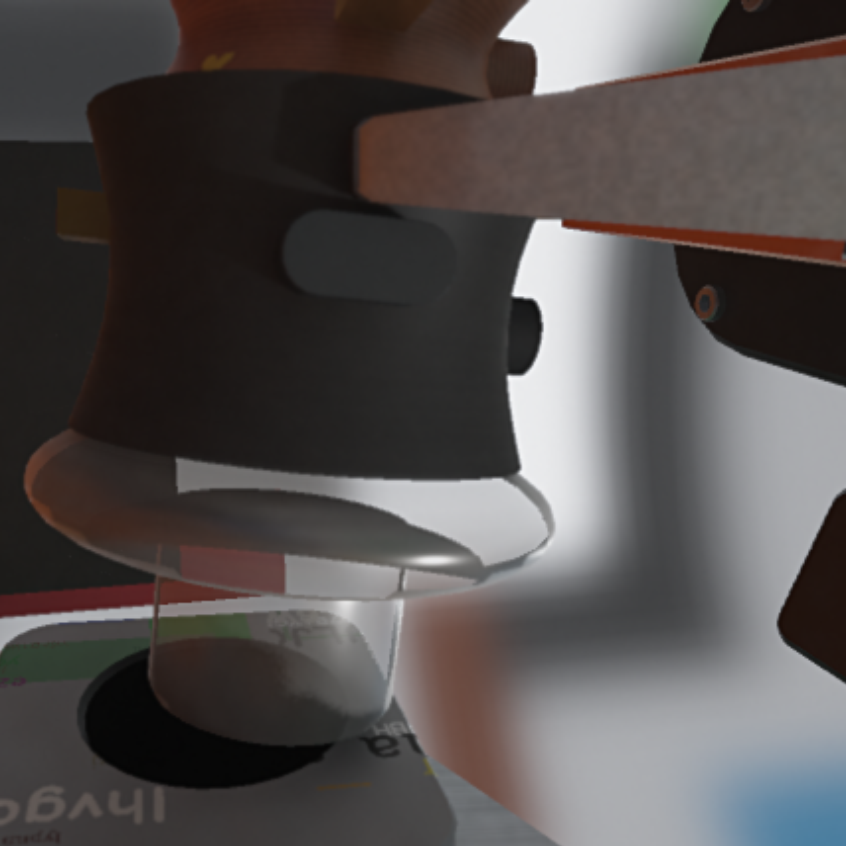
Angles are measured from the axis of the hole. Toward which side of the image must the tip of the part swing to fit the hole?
Right

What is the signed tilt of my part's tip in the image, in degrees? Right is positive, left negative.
-5°

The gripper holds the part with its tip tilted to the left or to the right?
The tip is tilted to the left.

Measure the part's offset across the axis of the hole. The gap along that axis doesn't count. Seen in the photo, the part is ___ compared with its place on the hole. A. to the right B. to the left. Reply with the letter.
A

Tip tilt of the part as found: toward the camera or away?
As found, the tip is tilted 8° toward the camera.

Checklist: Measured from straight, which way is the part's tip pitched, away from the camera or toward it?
The tip is pitched 8° toward the camera.

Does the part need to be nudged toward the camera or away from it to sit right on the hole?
Away from it

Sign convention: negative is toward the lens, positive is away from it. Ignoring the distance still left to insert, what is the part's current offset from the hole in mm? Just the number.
-1.3

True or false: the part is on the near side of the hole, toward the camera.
True
